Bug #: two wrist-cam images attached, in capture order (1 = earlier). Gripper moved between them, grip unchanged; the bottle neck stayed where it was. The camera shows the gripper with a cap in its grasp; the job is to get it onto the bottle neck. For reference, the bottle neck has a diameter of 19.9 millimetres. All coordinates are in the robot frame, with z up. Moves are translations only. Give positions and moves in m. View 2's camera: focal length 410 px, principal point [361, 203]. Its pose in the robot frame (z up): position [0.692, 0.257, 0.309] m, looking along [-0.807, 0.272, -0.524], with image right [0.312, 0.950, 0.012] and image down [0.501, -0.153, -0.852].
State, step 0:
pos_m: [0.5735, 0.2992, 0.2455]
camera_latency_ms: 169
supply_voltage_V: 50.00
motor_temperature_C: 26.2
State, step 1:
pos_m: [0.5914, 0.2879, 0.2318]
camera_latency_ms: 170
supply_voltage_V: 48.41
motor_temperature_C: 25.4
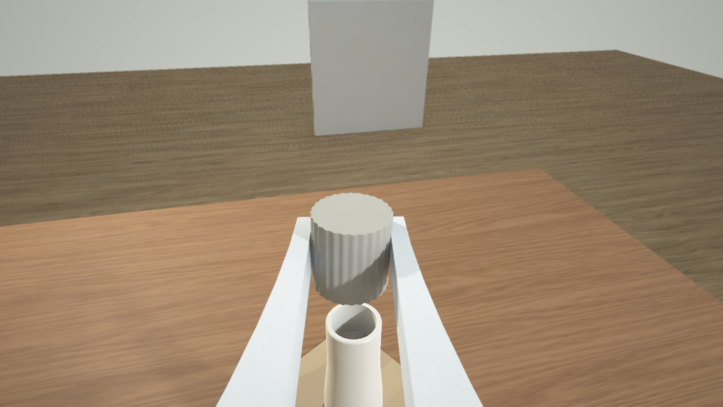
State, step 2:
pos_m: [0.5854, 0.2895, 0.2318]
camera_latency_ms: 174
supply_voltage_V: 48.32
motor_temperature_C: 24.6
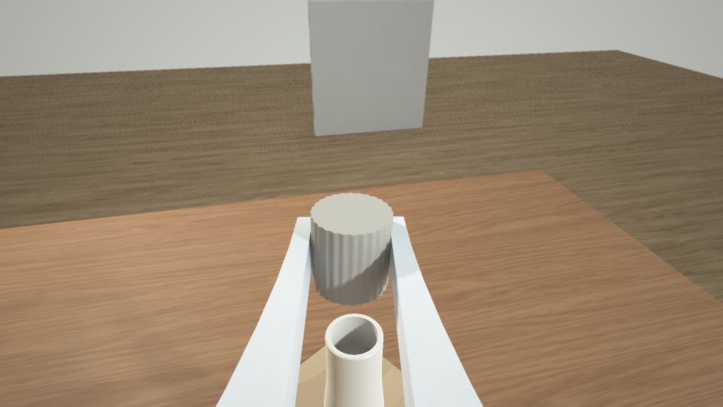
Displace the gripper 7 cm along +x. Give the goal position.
[0.6554, 0.2895, 0.2318]
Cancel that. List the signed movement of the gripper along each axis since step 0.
[0.0119, -0.0097, -0.0137]
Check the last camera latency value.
174 ms
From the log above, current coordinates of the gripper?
[0.5854, 0.2895, 0.2318]
